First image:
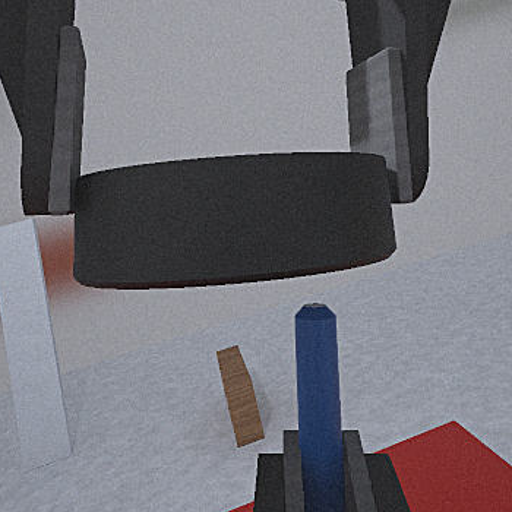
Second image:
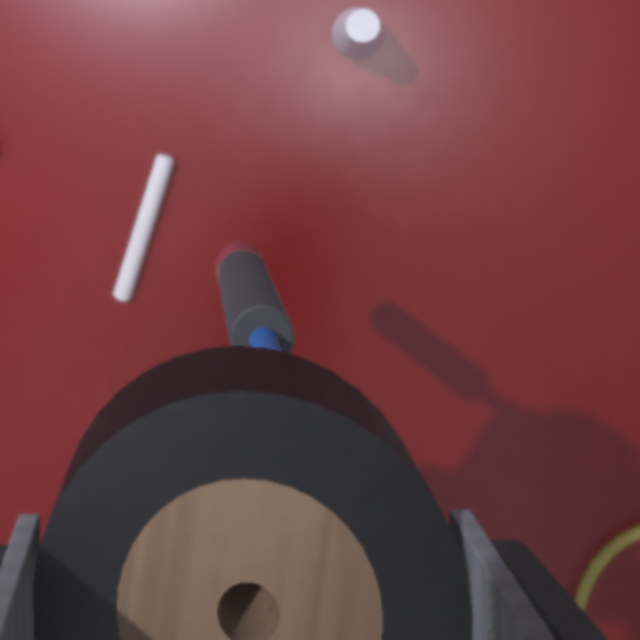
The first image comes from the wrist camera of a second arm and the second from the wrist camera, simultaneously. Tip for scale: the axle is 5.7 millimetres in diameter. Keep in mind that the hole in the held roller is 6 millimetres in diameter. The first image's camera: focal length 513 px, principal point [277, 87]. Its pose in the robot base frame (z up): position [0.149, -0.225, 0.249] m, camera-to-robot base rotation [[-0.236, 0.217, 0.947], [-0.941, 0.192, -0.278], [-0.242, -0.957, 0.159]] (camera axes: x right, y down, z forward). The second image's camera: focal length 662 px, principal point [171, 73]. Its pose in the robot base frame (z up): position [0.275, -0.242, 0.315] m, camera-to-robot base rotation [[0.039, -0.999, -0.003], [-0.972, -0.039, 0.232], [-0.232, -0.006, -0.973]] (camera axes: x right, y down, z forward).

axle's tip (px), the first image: [314, 305]
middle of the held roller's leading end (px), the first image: [239, 264]
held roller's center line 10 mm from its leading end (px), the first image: [235, 190]
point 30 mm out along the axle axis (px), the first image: [305, 90]
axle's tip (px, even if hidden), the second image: [316, 515]
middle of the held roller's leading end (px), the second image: [241, 528]
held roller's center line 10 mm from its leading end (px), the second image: [246, 593]
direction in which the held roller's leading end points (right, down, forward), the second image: [0.05, 0.03, 1.00]
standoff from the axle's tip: 5.7 mm
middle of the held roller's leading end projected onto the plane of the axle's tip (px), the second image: [237, 497]
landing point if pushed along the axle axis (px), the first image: [240, 308]
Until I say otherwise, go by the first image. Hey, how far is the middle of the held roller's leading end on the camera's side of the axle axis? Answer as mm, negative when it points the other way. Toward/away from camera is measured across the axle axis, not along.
0.5
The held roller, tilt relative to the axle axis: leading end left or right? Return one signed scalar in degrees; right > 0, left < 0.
2.8
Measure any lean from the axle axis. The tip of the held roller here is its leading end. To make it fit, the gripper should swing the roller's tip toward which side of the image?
Left
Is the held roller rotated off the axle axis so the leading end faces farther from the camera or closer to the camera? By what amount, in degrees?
closer, 1.2 degrees
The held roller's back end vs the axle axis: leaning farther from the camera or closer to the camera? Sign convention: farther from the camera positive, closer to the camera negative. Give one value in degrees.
1.2
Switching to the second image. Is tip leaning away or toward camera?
away
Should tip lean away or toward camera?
toward
